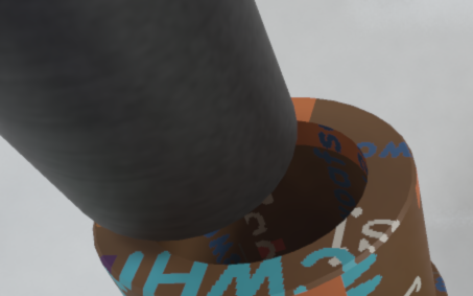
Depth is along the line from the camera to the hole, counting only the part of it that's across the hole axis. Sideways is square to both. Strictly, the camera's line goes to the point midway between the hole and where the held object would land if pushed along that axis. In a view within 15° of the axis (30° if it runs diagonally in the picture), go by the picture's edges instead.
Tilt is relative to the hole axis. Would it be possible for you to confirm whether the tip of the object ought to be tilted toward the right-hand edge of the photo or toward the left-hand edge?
It ought to be tilted toward the left-hand edge.

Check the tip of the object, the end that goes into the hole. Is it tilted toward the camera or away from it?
Away from it

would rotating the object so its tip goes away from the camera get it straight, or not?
no

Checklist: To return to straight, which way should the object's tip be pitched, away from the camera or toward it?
The tip should be pitched 19° toward the camera.

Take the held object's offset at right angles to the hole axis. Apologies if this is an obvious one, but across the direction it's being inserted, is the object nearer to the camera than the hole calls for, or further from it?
further

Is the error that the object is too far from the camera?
Yes

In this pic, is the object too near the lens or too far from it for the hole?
Too far

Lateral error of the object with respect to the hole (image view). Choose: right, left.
Left

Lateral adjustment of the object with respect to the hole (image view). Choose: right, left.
Right

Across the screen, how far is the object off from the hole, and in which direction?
5.0 mm to the left
